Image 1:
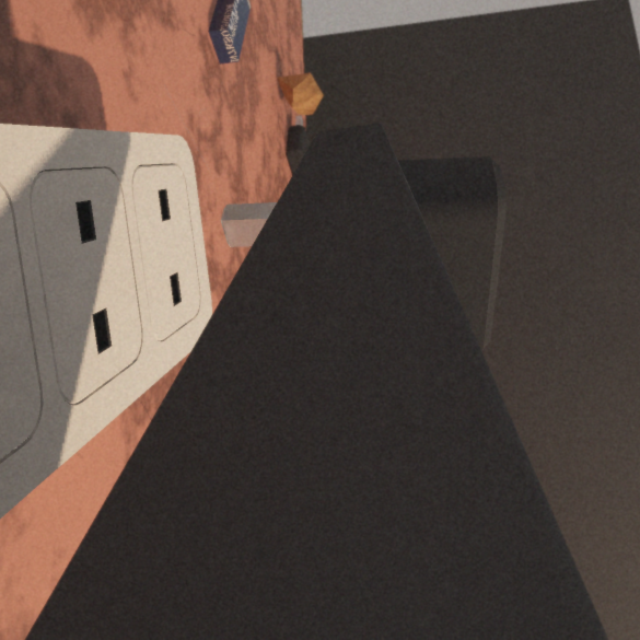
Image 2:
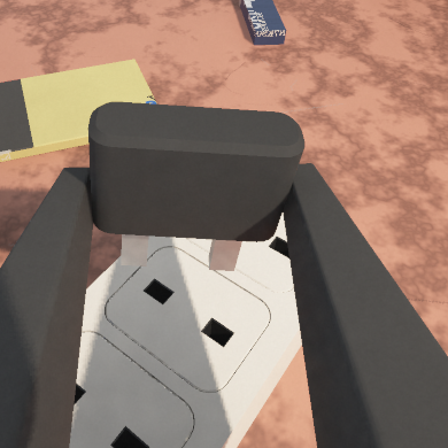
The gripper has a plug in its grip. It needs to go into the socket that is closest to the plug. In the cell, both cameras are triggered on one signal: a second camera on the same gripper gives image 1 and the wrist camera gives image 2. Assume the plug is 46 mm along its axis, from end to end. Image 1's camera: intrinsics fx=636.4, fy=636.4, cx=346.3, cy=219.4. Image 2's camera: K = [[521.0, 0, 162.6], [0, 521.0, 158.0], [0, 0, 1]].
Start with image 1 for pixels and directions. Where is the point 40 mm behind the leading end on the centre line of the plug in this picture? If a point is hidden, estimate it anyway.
(459, 262)
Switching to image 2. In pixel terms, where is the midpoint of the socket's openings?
(187, 311)
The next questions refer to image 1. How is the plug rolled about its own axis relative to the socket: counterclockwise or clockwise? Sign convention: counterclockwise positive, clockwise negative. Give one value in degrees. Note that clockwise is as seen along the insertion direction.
37
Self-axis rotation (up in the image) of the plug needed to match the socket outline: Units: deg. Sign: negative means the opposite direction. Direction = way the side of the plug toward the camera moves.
37
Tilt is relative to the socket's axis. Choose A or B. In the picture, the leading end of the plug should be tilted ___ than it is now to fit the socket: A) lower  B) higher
A
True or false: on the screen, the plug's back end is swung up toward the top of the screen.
False
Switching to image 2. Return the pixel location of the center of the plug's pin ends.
(177, 262)
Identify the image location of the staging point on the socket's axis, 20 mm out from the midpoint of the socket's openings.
(189, 272)
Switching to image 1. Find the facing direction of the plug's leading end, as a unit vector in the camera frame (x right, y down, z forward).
[-1.00, 0.04, 0.08]
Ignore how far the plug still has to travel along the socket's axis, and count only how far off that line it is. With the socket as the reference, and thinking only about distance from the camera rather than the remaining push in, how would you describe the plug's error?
Closer to the camera than the target
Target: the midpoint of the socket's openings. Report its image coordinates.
(94, 276)
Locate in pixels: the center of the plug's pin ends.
(238, 269)
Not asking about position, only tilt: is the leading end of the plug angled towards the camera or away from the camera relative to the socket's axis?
towards
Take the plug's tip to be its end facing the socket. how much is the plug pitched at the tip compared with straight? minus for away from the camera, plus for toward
+3°
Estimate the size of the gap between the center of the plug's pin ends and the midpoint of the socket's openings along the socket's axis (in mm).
31 mm
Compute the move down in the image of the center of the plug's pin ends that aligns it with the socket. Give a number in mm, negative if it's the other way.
-1
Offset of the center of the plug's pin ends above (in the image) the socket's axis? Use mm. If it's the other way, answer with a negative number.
-1
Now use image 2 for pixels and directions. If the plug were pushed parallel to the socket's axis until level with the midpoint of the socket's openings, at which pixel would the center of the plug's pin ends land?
(176, 324)
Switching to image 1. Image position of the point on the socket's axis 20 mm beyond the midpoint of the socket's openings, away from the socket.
(191, 267)
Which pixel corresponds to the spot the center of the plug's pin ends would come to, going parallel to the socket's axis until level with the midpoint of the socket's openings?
(79, 283)
